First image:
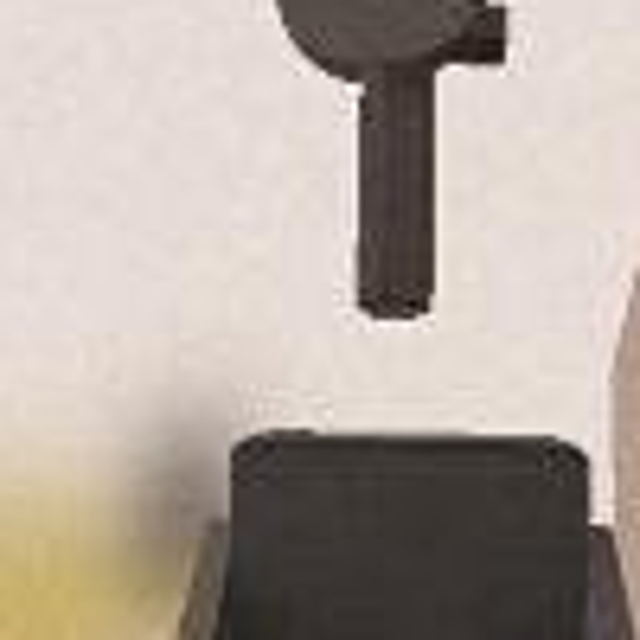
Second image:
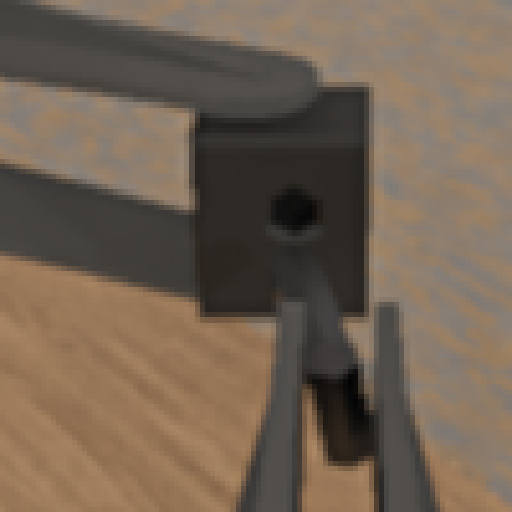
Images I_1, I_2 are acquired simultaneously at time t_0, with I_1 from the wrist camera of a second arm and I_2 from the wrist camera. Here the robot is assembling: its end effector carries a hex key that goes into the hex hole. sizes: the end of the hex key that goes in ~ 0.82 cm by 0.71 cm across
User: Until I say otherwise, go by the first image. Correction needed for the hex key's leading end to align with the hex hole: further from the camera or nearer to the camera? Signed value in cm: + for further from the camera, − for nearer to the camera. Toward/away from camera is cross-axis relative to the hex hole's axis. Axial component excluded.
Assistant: 0.00
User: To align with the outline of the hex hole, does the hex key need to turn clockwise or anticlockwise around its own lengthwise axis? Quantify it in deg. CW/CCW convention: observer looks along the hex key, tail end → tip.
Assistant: clockwise, 9 degrees
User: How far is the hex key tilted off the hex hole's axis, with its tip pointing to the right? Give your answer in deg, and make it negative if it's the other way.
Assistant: 0
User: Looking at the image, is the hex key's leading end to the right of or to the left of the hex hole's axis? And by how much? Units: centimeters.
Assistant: right, 0.14 cm
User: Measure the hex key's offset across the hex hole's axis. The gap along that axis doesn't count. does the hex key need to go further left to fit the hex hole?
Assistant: yes
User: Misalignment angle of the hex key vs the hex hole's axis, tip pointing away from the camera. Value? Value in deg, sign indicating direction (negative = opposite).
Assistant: -12
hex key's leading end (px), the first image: (394, 312)
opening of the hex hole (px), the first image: (378, 434)
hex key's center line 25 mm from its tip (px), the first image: (397, 92)
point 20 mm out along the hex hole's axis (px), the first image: (382, 244)
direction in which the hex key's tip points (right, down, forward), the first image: [-0.02, 1.00, -0.05]
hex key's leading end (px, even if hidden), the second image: (291, 262)
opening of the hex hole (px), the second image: (293, 215)
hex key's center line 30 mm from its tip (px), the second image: (331, 370)
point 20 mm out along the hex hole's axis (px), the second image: (289, 278)
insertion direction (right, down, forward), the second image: [0.03, -0.59, 0.81]
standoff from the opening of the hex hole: 1.28 cm
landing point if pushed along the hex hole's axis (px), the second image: (294, 223)
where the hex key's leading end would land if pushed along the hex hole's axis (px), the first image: (392, 435)
